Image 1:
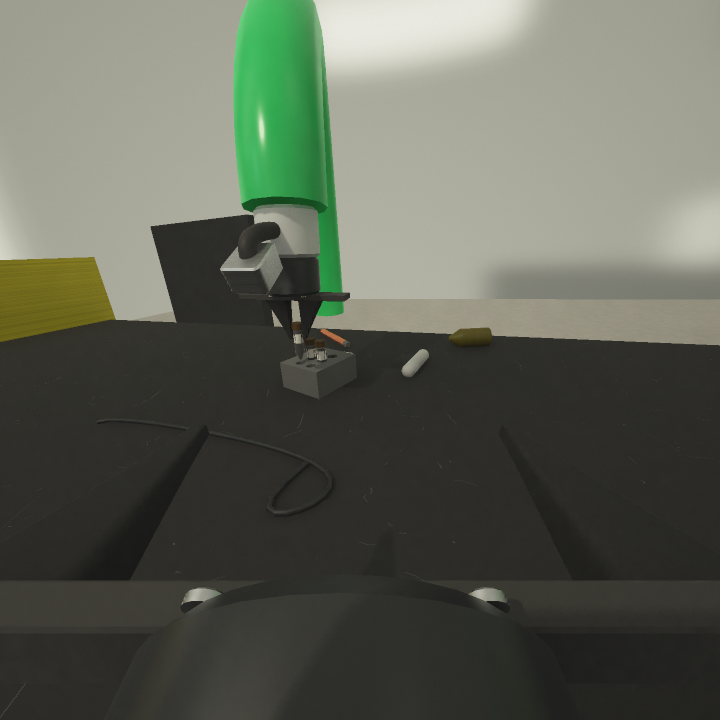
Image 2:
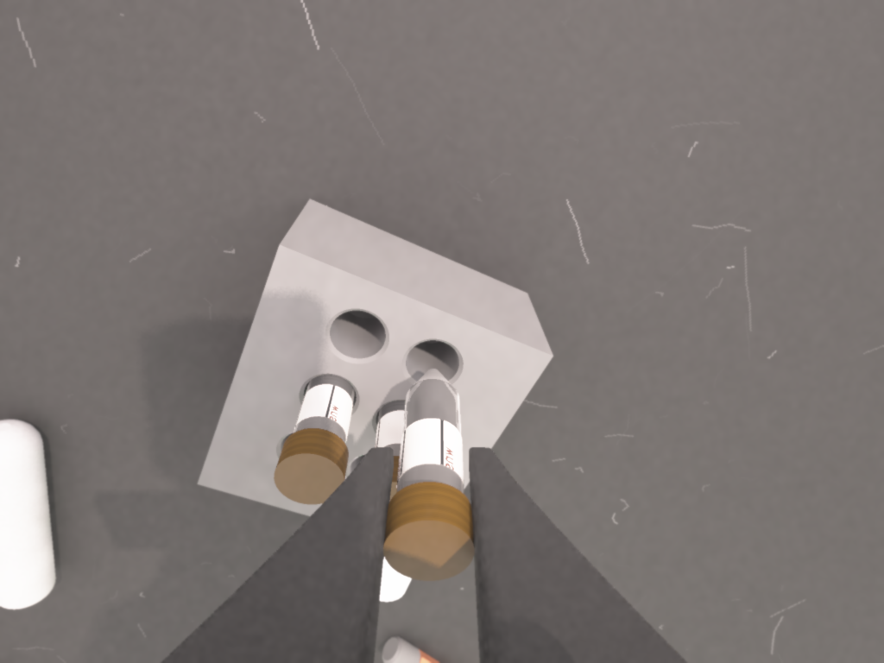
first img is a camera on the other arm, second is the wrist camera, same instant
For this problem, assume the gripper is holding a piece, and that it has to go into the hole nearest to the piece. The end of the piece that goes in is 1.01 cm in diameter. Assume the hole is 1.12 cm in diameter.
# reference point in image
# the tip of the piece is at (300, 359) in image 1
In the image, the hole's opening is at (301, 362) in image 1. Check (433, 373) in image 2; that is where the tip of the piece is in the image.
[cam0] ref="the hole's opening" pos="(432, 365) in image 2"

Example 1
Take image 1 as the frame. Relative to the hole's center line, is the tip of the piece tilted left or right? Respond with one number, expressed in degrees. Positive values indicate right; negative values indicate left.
-2

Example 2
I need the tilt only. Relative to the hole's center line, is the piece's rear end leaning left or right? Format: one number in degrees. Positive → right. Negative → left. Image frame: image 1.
+2

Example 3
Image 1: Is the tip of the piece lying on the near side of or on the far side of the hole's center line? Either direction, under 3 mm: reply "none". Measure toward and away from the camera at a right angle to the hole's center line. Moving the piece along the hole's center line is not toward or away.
none

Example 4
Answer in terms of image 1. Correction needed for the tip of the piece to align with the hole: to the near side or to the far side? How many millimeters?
0 mm

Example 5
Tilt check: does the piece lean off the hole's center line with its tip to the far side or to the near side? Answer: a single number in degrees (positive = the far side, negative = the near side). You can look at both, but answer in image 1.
+1
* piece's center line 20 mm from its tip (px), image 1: (299, 342)
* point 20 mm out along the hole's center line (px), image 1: (298, 345)
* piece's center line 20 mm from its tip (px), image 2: (431, 440)
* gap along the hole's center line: 3 mm
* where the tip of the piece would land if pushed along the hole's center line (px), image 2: (433, 365)
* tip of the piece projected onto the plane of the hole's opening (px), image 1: (301, 362)
